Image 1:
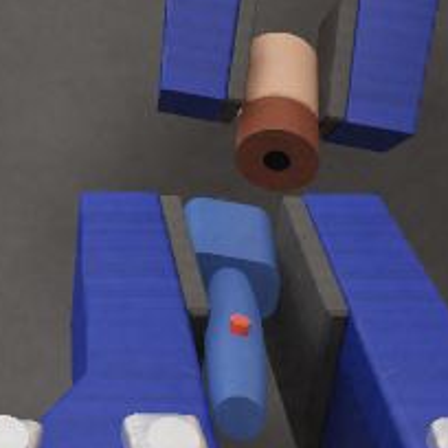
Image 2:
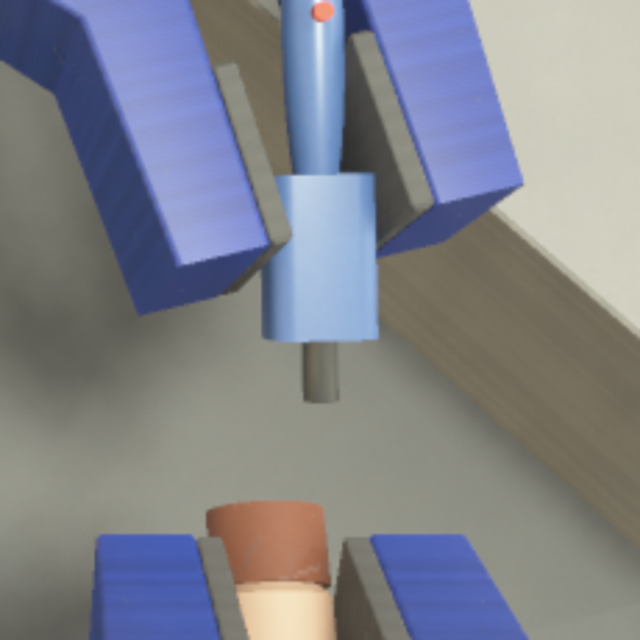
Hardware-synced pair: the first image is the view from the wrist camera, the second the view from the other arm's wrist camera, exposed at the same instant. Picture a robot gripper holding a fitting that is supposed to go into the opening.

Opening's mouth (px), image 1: (276, 160)
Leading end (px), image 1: (223, 208)
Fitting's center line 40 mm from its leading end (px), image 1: (235, 363)
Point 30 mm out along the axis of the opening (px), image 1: (272, 329)
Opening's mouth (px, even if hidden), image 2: (264, 511)
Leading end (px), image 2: (320, 401)
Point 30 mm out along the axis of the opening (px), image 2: (240, 226)
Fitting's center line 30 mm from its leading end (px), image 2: (314, 105)
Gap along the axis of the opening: 11.2 mm
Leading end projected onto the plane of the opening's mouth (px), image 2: (331, 511)
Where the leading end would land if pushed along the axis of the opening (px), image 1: (228, 152)
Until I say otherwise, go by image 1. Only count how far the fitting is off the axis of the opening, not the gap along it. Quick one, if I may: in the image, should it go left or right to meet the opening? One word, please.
right
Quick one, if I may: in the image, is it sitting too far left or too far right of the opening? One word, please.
left
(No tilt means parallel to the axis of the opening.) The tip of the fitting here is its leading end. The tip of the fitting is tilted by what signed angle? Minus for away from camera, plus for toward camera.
-21°
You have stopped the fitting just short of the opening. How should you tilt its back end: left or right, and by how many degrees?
Left, 4°
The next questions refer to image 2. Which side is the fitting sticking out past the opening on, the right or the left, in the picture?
right
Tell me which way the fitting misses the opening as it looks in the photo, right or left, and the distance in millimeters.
Right, 6.5 millimeters
